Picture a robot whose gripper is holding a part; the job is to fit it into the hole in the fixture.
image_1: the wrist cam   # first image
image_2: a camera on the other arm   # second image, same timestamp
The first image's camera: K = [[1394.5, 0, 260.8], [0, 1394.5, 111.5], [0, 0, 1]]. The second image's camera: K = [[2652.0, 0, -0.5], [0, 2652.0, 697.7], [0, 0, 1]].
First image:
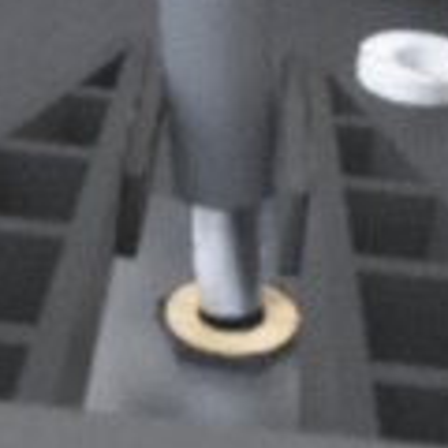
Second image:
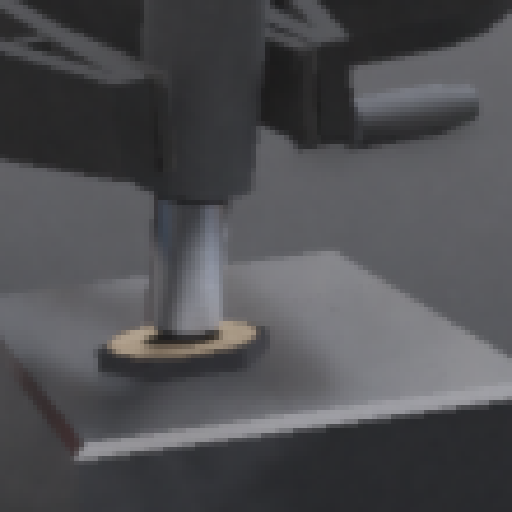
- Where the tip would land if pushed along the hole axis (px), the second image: [182, 338]
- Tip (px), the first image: [232, 309]

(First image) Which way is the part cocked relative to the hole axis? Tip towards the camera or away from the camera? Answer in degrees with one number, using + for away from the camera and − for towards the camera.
-7

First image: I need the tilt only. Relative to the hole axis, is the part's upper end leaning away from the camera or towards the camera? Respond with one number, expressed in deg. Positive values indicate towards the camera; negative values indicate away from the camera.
-7
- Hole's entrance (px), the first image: [231, 313]
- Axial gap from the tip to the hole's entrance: 0.5 mm
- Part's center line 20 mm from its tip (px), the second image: [202, 58]
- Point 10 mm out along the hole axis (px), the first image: [239, 211]
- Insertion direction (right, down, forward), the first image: [-0.07, 0.89, 0.45]
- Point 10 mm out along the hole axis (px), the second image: [171, 203]
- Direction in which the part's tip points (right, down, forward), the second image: [-0.04, 0.91, 0.42]

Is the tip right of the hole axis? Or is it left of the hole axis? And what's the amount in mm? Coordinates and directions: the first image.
0.0 mm
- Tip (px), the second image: [181, 332]

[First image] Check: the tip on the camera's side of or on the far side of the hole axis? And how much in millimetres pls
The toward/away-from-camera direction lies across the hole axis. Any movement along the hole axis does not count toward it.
0.0 mm
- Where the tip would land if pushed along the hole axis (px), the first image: [231, 313]

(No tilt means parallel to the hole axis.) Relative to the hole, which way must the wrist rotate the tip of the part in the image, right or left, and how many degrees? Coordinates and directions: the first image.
Left, 7 degrees

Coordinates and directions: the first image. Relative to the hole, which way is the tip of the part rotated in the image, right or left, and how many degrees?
Right, 7 degrees
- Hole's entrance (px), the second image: [182, 338]

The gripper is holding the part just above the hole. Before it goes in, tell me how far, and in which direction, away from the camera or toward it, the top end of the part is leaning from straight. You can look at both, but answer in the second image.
4 degrees, toward the camera

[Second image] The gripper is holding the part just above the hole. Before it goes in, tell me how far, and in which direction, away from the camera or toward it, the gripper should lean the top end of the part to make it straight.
4 degrees, away from the camera
